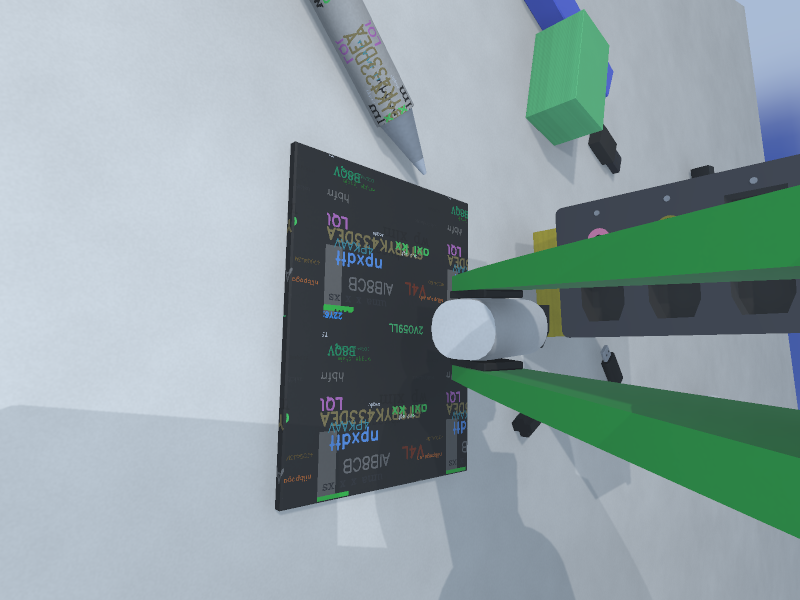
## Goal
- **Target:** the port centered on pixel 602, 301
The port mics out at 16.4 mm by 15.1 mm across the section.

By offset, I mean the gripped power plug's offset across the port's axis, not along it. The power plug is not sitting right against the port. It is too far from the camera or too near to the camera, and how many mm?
Too far from the camera, by 11.1 mm.

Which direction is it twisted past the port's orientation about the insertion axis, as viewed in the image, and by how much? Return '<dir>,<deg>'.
clockwise,4

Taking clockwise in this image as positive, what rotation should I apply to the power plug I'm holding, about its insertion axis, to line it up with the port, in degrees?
-4°

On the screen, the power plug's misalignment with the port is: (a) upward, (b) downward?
(b) downward

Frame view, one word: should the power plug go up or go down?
up

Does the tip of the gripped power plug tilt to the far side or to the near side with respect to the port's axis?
Far side

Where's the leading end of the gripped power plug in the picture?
(528, 325)

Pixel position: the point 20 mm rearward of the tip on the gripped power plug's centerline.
(500, 327)

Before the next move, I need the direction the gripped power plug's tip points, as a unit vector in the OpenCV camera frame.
[0.65, 0.00, 0.76]

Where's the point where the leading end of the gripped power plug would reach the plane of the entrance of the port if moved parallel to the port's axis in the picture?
(575, 323)
